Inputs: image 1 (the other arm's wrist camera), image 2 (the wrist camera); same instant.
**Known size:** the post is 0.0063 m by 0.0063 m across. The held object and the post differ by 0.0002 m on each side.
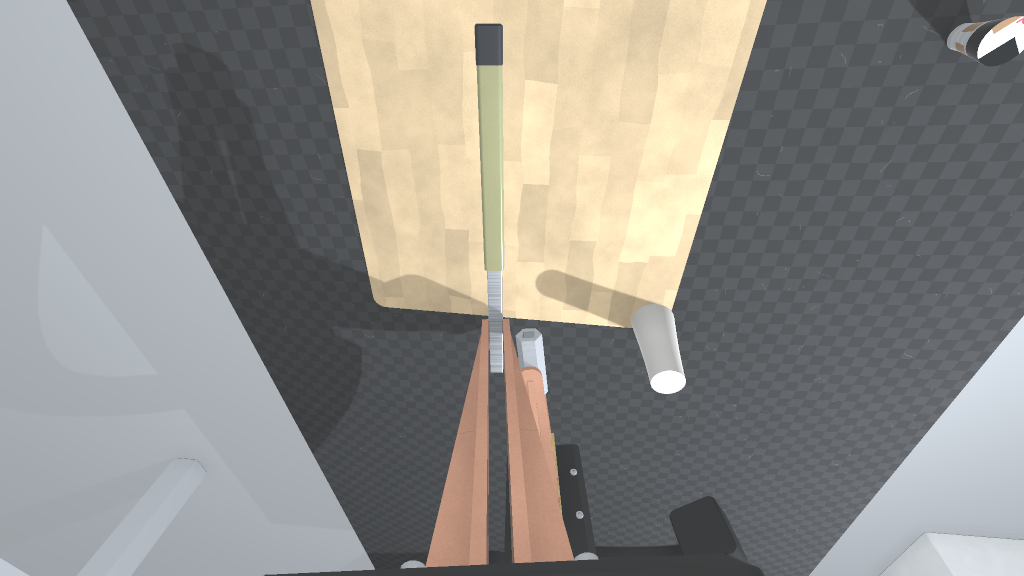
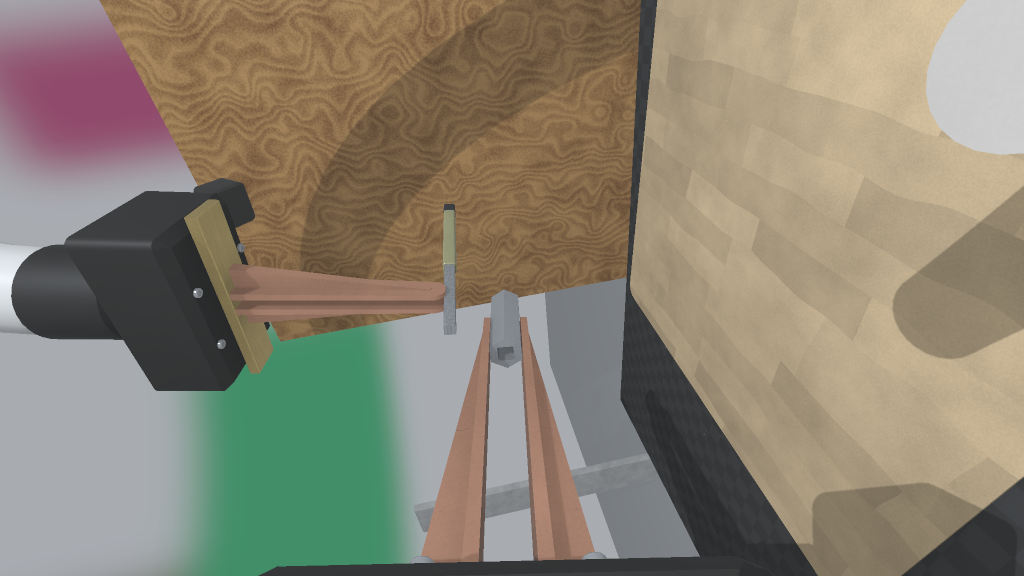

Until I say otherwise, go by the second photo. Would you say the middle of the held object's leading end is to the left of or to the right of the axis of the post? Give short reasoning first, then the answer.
Leading end at (505, 302), post at (449, 330)
Gap along the axis ≈ 1.5 mm
Pushed straight on, it lands at (504, 300)
Its miss has a component of 57.3 px to the right
Scale that way ≈ 1.96 px/mm
Offset = 57.3 / 1.96 = 29.2 mm
Final answer: Right
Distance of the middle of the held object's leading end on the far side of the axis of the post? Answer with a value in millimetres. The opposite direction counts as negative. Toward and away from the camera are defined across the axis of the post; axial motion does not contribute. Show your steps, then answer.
The second photo: leading end at (505, 302), post at (449, 330)
The first photo: leading end at (528, 334), post at (497, 368)
Let g be the gap along the axis, d the offset away from the second photo's camera, and s the offset to the right in the second photo
s ≈ 29.2 mm
In the second photo it looks -13.4 mm out along the axis: 0.66 g + 0.75 d - 0.08 s = -13.4
In the first photo it looks 18.4 mm across the axis (right is positive): -1.0 d + 0.08 s = 18.4
Solving: g = 1.5 mm, d = -16.1 mm
Final answer: -16.1
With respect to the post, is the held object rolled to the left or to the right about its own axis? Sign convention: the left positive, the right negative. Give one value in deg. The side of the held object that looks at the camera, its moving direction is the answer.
5
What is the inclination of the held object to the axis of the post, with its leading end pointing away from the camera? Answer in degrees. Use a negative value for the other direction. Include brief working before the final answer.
Leading end at (505, 302)
30 mm back along its center line: (505, 337)
If it were straight, that would be at (512, 343)
The difference has a component of 6.2 px nearer to the camera
At about 1.68 px/mm, that's 6.2 / 1.68 = 3.7 mm
Its back end leans asin(3.7 / 30) = 7° that way, so its leading end points further from the camera
Final answer: 7
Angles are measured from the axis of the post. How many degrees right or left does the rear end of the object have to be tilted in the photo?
6° right.
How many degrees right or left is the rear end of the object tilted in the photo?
6° left.
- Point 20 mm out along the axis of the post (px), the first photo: (497, 395)
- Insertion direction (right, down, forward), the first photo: [0.00, -0.85, -0.53]
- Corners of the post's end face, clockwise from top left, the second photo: (443, 326), (455, 325), (456, 334), (444, 335)
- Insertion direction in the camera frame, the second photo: [-0.12, -0.57, 0.81]
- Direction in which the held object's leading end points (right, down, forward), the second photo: [-0.02, -0.47, 0.88]
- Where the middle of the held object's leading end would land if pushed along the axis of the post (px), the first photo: (528, 332)
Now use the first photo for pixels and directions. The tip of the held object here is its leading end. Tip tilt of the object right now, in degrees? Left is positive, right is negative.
+7°
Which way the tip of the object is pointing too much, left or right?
It points too much to the left.
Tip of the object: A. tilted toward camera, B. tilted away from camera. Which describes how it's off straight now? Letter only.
B
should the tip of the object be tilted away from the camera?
no
